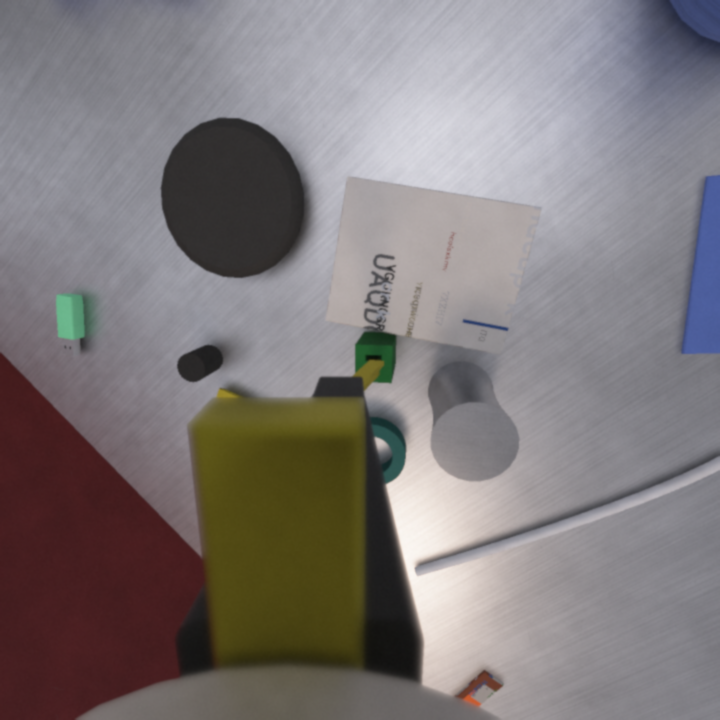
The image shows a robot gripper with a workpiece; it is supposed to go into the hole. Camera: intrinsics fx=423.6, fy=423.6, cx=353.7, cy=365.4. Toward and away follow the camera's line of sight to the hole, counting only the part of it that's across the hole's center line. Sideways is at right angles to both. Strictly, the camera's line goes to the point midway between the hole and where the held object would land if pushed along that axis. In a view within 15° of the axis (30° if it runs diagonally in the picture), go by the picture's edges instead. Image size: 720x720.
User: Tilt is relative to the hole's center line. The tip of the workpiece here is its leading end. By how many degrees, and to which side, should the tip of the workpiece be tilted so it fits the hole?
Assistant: 8° to the left

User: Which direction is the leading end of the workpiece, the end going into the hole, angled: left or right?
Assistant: right

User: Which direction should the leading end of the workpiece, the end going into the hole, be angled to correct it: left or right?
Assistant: left

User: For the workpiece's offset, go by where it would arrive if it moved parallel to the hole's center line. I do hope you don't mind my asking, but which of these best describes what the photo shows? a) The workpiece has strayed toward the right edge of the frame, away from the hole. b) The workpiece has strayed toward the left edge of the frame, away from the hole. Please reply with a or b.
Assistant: a
